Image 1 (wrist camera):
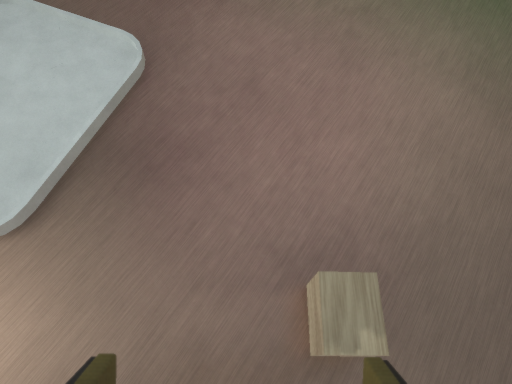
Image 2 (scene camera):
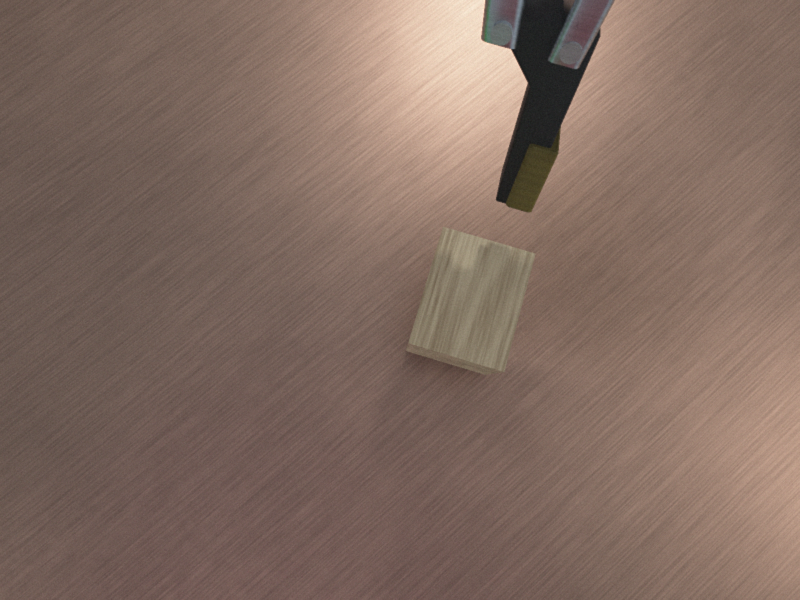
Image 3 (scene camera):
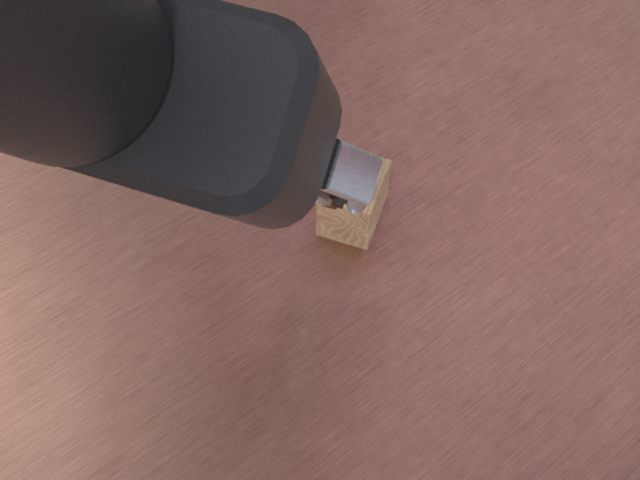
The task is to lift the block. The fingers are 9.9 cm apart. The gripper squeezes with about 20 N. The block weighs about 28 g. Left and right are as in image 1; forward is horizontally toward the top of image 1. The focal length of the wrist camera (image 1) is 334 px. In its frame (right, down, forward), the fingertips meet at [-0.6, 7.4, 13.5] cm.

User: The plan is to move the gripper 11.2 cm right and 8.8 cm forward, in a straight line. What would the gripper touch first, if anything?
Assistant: Nothing
